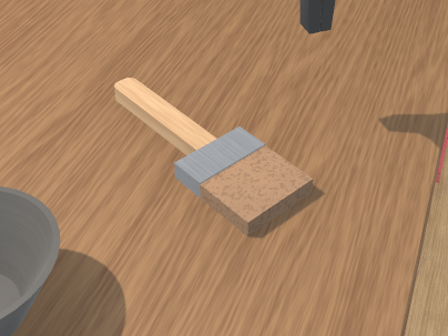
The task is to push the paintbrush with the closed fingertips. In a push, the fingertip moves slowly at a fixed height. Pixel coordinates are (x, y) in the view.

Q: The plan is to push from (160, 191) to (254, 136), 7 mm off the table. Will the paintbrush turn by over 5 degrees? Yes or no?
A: Yes
